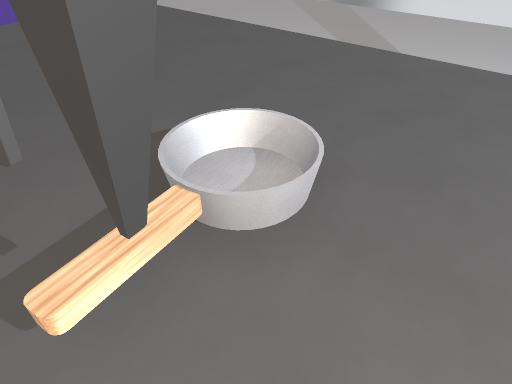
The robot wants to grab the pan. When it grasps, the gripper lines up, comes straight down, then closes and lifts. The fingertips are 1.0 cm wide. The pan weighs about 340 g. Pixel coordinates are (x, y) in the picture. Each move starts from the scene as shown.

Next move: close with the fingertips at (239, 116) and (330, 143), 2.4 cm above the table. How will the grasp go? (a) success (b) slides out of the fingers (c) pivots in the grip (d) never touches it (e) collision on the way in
b

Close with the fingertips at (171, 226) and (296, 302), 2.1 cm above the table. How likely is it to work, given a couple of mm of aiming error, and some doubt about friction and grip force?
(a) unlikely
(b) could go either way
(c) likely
a
